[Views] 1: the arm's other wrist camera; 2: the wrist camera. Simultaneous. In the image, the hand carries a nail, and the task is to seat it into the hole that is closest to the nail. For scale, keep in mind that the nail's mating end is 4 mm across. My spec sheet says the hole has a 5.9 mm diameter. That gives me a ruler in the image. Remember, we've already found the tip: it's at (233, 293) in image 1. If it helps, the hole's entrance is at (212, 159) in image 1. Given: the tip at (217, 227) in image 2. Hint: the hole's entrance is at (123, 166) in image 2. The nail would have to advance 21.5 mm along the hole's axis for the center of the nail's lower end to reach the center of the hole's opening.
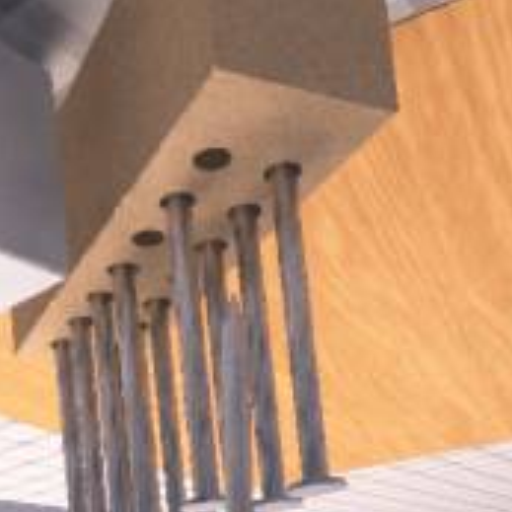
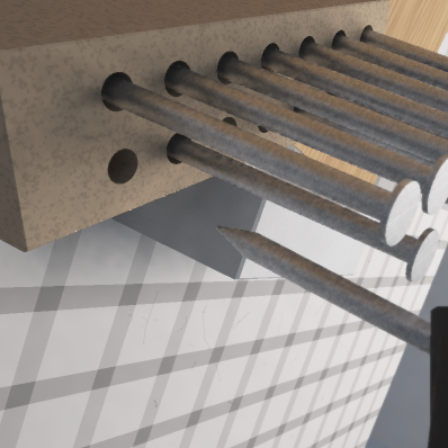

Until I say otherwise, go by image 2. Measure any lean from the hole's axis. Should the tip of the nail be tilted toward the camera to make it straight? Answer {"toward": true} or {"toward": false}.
{"toward": false}
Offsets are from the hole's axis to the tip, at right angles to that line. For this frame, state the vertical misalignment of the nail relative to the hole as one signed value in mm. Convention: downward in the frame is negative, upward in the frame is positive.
-2.3 mm
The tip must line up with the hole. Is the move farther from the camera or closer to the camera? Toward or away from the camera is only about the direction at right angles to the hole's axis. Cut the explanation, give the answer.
farther
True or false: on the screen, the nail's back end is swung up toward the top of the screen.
False
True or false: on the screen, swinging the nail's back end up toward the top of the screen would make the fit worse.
False
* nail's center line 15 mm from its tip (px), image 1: (236, 398)
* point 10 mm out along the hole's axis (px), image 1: (219, 225)
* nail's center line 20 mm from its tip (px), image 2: (332, 287)
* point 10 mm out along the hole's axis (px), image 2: (171, 189)
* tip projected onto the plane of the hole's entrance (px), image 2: (107, 175)
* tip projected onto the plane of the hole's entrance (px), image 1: (217, 147)
